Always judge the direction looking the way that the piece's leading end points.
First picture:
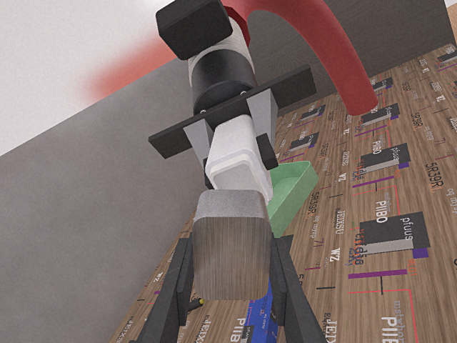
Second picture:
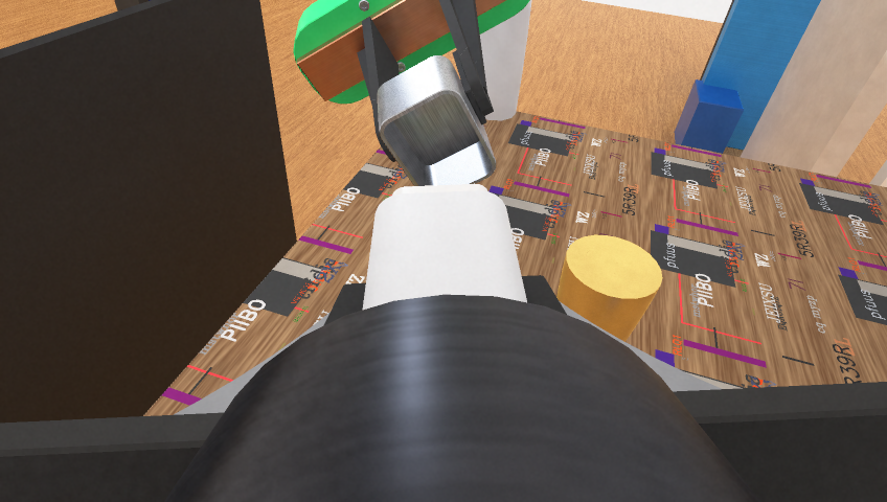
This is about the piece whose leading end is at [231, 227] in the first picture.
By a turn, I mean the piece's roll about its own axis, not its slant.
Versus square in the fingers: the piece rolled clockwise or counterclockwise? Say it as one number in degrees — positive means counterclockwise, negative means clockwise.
0
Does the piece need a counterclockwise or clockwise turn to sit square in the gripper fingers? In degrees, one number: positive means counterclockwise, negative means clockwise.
0
